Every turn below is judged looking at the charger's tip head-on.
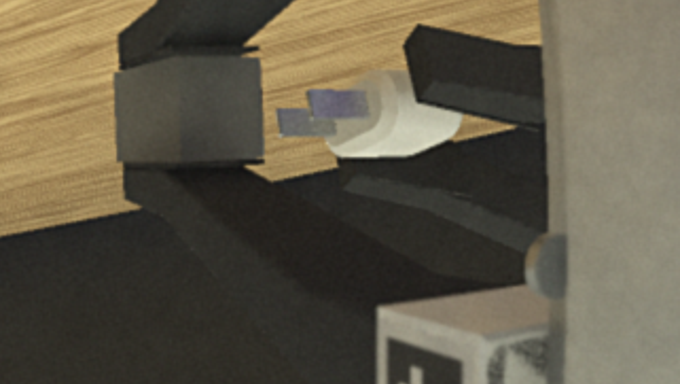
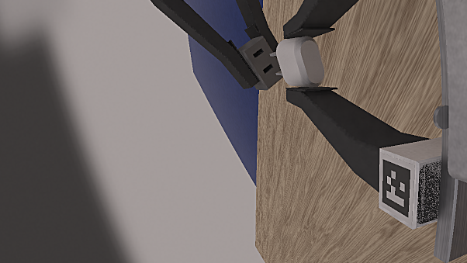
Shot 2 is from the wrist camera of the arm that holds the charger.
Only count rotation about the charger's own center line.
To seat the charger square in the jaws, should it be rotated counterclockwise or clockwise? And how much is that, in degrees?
18° counterclockwise
